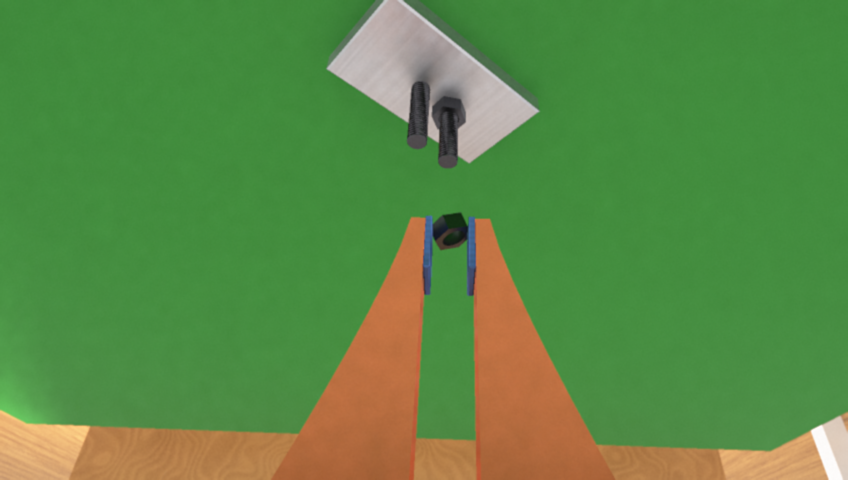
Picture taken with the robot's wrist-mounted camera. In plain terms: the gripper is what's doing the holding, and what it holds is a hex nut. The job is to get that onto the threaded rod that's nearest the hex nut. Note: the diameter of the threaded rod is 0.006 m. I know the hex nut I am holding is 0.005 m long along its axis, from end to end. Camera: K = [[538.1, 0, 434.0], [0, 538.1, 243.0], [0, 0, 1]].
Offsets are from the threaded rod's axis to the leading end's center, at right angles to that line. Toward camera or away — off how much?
2.0 mm away from the camera.
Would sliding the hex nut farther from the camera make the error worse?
Yes
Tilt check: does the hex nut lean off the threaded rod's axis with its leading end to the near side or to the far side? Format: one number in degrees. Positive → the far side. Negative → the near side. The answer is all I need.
-3
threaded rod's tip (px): (447, 162)
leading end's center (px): (447, 223)
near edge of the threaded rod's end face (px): (448, 155)
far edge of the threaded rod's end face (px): (447, 169)
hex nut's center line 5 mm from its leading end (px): (453, 238)
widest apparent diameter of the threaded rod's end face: 20 px
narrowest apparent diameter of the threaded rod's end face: 14 px
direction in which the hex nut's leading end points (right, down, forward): [-0.34, -0.79, 0.51]
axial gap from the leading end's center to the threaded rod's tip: 21.4 mm
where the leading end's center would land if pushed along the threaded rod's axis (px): (448, 166)
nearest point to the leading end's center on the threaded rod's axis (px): (446, 219)
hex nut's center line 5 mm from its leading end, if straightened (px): (446, 238)
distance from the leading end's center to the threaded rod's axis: 2.0 mm
